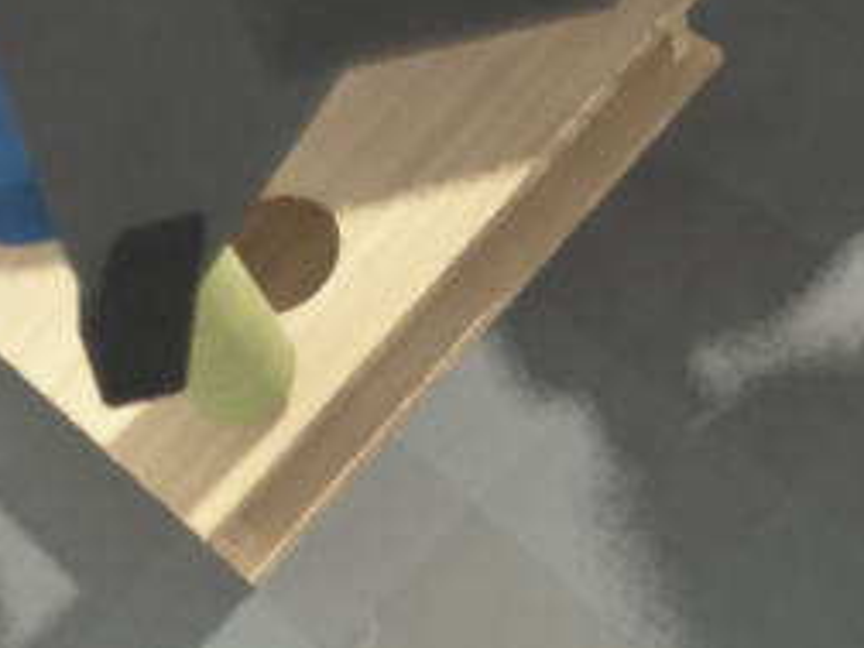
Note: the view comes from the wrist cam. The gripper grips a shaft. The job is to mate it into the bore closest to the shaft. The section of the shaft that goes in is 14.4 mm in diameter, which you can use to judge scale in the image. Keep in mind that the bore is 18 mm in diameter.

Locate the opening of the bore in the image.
(269, 249)
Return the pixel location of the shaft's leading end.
(238, 367)
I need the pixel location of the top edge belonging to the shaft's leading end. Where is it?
(235, 312)
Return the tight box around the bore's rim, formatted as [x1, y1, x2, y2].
[199, 184, 340, 316]
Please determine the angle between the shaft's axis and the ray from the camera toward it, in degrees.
27°
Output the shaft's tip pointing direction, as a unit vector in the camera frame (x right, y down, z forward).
[0.36, 0.40, 0.84]
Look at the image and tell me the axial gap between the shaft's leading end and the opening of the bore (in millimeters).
3.3 mm
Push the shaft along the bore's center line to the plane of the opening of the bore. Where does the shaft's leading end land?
(246, 377)
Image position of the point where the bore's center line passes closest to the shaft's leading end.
(261, 238)
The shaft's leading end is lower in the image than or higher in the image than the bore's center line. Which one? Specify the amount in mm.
Lower, 16.6 mm
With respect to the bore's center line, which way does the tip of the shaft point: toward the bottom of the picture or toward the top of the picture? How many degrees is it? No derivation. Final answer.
0°
